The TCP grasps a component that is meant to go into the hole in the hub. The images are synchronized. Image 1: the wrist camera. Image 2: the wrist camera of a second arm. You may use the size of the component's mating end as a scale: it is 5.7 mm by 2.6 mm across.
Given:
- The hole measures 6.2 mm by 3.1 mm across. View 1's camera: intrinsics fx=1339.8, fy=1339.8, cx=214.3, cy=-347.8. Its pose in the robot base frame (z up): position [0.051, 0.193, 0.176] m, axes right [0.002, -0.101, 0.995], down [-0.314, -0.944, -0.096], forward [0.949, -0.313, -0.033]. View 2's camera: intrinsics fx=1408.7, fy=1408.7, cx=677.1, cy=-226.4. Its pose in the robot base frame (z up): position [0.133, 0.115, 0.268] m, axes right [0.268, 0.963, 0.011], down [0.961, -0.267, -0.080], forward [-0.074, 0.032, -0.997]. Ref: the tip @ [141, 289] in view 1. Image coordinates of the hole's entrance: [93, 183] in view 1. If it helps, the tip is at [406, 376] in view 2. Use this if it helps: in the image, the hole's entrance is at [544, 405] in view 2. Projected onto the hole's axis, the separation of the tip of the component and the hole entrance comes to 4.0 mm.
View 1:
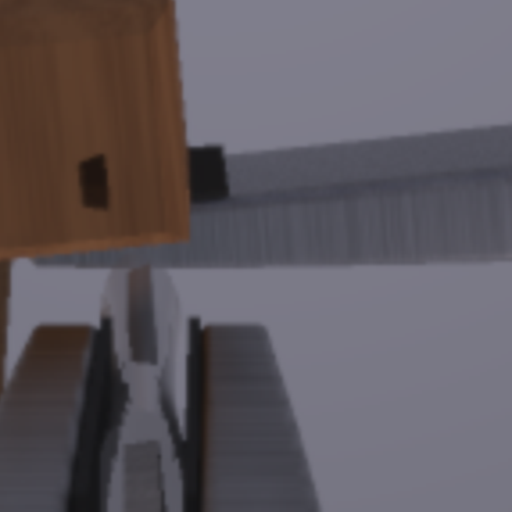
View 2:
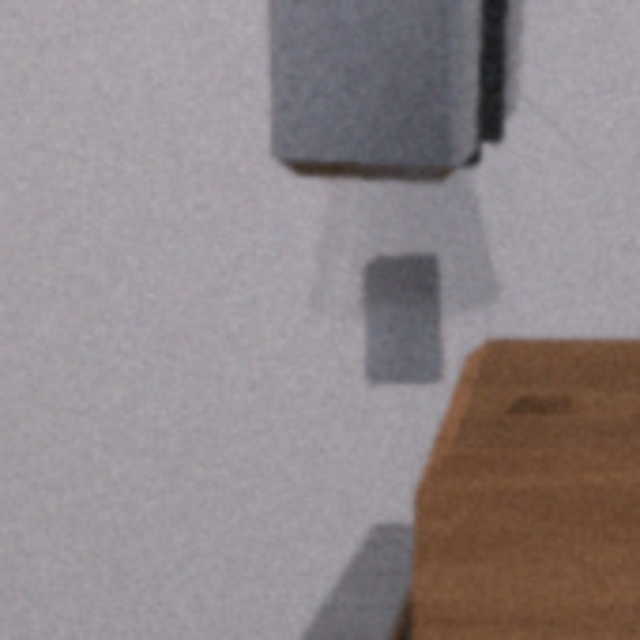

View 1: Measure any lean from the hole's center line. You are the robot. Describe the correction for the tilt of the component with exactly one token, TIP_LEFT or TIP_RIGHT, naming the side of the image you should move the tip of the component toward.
TIP_RIGHT

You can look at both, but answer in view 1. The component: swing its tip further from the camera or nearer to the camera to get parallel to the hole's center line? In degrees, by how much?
further, 1°

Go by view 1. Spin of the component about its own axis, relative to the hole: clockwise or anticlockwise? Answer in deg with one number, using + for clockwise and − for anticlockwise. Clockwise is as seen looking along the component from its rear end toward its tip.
-1

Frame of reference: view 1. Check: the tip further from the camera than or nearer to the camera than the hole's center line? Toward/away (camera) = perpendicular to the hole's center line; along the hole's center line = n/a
further

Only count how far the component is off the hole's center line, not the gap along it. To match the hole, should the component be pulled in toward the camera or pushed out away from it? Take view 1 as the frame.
Pulled in

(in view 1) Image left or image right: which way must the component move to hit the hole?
Image left

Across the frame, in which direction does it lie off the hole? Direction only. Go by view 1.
right
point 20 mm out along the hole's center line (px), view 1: [81, 278]
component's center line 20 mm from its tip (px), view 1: [144, 410]
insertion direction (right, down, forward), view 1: [-0.03, -0.04, 1.00]
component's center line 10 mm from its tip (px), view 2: [403, 245]
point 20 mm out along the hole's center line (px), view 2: [545, 150]
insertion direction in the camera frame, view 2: [0.00, 1.00, -0.02]
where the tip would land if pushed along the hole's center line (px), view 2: [406, 430]
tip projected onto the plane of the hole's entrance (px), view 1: [141, 270]
